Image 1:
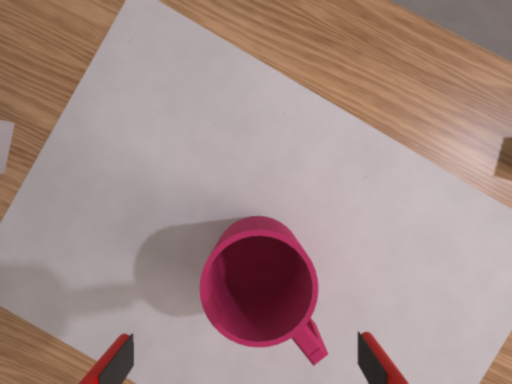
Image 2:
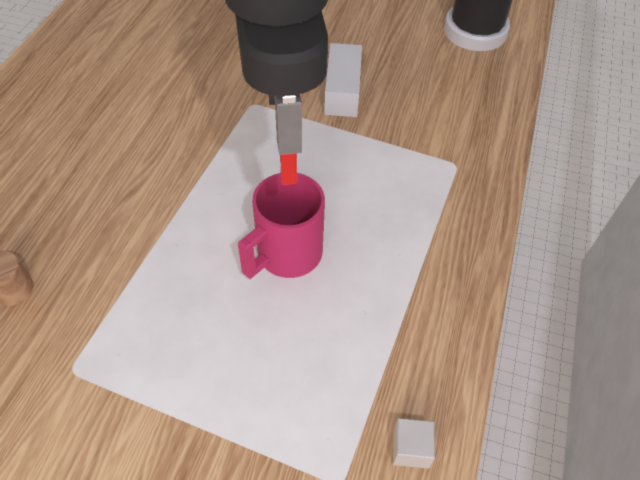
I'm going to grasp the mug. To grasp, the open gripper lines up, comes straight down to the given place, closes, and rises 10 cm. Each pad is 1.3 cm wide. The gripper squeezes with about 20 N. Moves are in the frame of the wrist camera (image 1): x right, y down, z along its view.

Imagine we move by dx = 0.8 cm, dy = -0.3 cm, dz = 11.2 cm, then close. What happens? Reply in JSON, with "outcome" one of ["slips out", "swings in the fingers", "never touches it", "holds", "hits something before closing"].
{"outcome": "holds"}

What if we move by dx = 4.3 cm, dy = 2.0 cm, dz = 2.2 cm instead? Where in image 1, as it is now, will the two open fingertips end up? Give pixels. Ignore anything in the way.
(243, 375) and (439, 373)

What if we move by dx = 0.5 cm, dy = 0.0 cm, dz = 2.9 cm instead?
(163, 324) and (351, 323)

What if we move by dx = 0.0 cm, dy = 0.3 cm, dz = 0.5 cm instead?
(137, 352) and (353, 350)

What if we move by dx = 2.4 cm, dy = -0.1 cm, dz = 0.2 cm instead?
(195, 344) and (415, 342)
